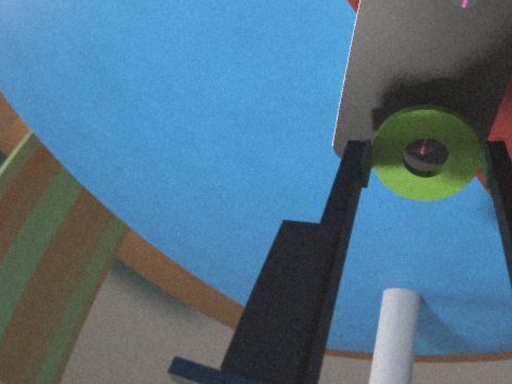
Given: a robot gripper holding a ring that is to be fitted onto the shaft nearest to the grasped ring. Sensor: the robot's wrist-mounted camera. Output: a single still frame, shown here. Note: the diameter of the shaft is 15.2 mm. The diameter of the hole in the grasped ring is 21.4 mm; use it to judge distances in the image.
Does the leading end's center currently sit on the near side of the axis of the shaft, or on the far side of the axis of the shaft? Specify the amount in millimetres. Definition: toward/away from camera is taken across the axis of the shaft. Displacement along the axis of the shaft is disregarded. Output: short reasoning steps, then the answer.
Leading end at (426, 152), shaft at (422, 140)
Gap along the axis ≈ 6.0 mm
Pushed straight on, it lands at (426, 145)
Its miss has a component of 5.1 px to the far side
Scale that way ≈ 1.8 px/mm
Offset = 5.1 / 1.8 = 2.8 mm
=> 2.8 mm to the far side
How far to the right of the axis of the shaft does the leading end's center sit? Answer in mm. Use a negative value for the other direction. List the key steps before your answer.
Leading end at (426, 152), shaft at (422, 140)
Gap along the axis ≈ 6.0 mm
Pushed straight on, it lands at (426, 145)
Its miss has a component of 3.4 px right
Scale that way ≈ 2.12 px/mm
Offset = 3.4 / 2.12 = 1.6 mm
=> +1.6
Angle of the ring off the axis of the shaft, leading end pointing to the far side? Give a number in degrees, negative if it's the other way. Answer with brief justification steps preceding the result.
If it were straight, the ring would be seen about 32° from end-on
It's seen about 32° from end-on
Its tail end leans 32 - 32 = 0°
=> 0
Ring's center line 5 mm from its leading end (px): (426, 158)
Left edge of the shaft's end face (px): (406, 140)
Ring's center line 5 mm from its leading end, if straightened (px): (426, 158)
